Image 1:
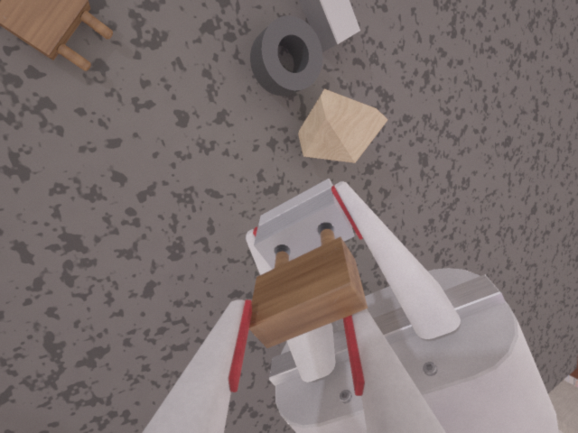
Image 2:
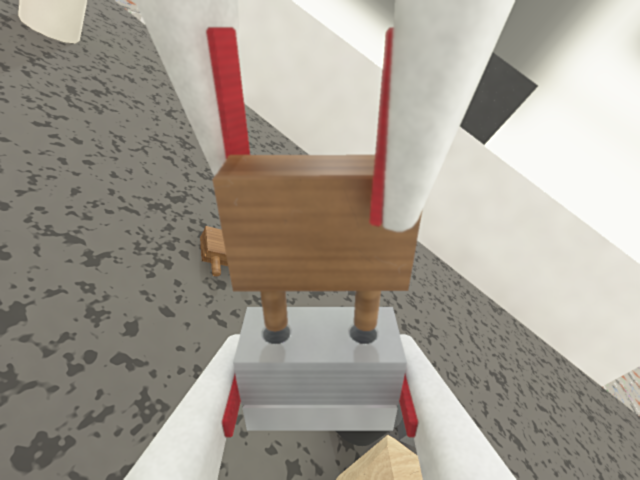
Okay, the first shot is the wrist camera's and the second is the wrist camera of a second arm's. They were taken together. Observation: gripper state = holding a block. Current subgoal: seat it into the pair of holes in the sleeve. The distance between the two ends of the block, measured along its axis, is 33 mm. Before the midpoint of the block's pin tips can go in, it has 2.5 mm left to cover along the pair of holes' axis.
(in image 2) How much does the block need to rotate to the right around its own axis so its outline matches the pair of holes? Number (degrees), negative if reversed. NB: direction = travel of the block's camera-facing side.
0

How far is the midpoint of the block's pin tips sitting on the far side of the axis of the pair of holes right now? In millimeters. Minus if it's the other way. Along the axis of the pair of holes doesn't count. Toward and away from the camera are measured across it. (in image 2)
0

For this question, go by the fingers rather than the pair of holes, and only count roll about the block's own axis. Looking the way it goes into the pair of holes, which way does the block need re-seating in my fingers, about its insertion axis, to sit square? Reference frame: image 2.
Clockwise

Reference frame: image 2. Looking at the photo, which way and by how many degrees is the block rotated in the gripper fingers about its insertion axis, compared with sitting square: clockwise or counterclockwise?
counterclockwise, 31°
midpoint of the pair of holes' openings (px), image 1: (303, 240)
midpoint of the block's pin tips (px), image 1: (304, 245)
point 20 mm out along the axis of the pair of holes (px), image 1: (304, 277)
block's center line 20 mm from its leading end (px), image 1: (304, 284)
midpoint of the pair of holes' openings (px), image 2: (319, 332)
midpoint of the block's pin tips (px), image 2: (320, 324)
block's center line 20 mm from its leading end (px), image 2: (320, 239)
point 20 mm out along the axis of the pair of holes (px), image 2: (319, 250)
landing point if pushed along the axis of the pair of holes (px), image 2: (320, 333)
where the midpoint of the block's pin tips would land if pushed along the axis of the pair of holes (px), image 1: (304, 241)
